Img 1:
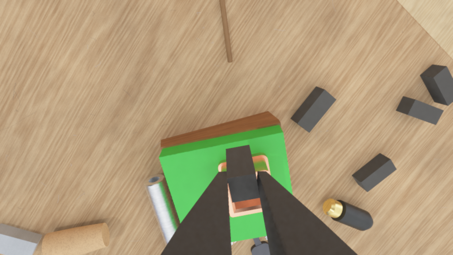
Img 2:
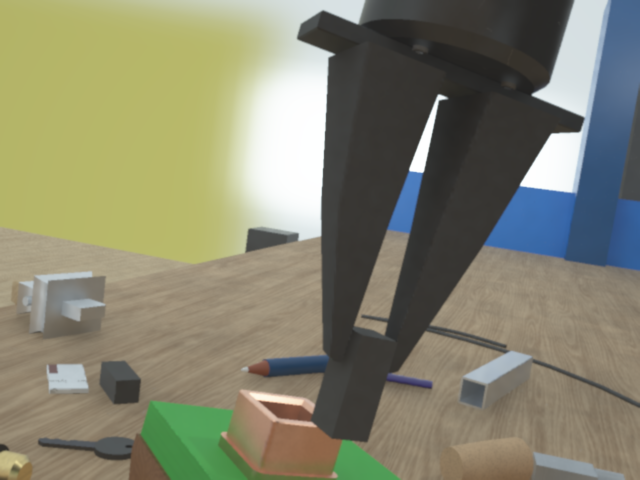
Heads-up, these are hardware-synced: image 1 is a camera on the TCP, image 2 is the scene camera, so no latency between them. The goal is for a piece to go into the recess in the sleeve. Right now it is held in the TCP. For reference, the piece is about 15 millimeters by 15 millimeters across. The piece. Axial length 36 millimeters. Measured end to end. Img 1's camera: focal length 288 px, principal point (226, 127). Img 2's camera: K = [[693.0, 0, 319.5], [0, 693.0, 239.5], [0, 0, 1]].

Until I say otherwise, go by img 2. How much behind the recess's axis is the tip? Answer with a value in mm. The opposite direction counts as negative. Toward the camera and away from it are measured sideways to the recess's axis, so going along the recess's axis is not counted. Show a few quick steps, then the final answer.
Img 2: tip at (338, 431), recess at (291, 408)
Img 1: tip at (239, 157), recess at (248, 194)
Let g be the gap along the axis, d the offset away from img 2's camera, and s the offset to the right in img 2
s ≈ 18.5 mm
In img 2 it looks -2.9 mm out along the axis: 0.97 g + 0.26 d - 0.01 s = -2.9
In img 1 it looks -23.6 mm out along the axis: 0.56 g + 0.7 d - 0.44 s = -23.6
Solving: g = 4.0 mm, d = -25.3 mm
Answer: -25.3
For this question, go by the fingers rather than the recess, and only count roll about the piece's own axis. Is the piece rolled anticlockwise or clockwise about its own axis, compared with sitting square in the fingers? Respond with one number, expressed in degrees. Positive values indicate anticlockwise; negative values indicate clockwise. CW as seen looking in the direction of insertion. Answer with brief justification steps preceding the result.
Across its tip, its midline runs from (320, 429) to (356, 433)
Square in the fingers, that would run from (318, 428) to (357, 435)
So it's rolled about 11° anticlockwise
Answer: +11
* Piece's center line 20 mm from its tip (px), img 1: (241, 173)
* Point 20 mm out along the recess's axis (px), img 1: (251, 213)
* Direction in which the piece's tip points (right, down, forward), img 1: [-0.02, -0.35, 0.93]
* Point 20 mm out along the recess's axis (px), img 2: (306, 358)
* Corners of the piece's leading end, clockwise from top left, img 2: (310, 421), (345, 425), (367, 442), (331, 438)
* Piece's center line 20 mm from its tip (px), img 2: (355, 376)
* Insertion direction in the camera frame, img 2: [-0.28, 0.96, 0.02]
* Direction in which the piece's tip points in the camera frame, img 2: [-0.28, 0.96, 0.02]
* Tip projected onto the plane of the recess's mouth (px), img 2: (335, 443)
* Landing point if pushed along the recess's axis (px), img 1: (239, 154)
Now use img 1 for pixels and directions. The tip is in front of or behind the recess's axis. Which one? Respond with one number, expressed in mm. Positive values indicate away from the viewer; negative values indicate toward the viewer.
-31.3
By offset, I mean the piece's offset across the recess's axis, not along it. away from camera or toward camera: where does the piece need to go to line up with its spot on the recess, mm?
away from camera, 31.3 mm
